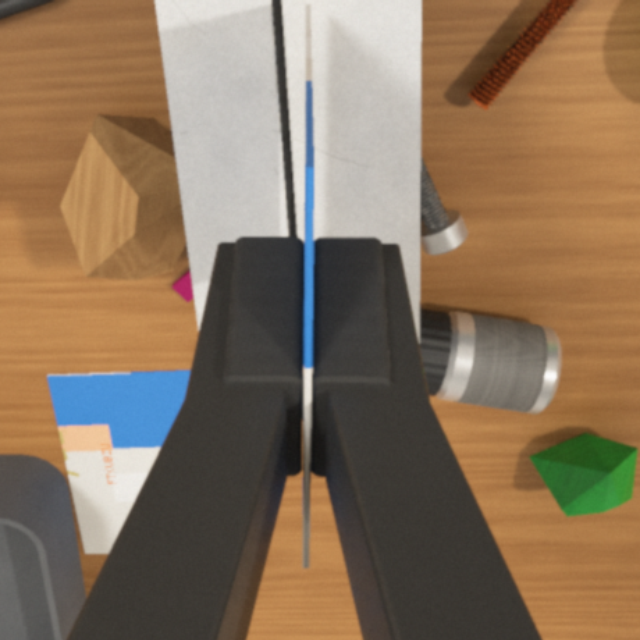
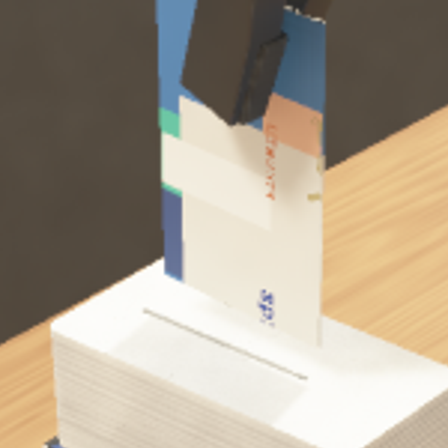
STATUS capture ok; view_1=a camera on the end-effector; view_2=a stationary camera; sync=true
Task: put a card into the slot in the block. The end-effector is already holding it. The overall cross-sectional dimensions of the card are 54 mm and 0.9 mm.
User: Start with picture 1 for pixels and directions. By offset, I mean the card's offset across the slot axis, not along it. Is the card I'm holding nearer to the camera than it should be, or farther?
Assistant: It's farther than it should be.
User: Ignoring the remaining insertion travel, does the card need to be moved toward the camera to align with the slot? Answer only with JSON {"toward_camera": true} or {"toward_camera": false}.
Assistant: {"toward_camera": true}
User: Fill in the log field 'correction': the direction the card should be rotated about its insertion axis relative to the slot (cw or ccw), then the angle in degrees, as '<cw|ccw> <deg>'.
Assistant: ccw 3.7
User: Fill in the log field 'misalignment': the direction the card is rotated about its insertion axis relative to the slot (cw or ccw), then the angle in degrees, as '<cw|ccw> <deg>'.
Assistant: cw 3.7
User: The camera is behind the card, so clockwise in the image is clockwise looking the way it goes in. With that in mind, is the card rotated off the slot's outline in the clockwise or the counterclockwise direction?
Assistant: It's rotated off in the clockwise direction.
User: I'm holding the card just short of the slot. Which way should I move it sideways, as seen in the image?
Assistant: Left.
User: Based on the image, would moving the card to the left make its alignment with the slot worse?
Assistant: No
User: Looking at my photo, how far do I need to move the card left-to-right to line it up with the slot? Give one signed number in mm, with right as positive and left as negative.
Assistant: -4.5 mm
